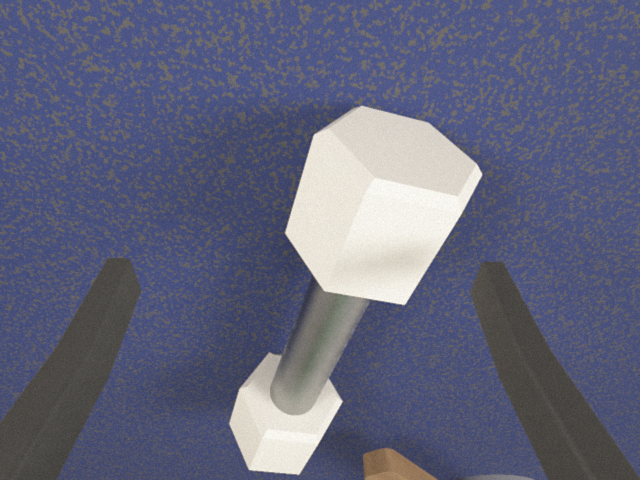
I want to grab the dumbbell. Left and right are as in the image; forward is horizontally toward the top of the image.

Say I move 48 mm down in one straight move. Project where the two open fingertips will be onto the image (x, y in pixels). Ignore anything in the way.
(176, 172) and (438, 176)

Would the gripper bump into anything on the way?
Yes.
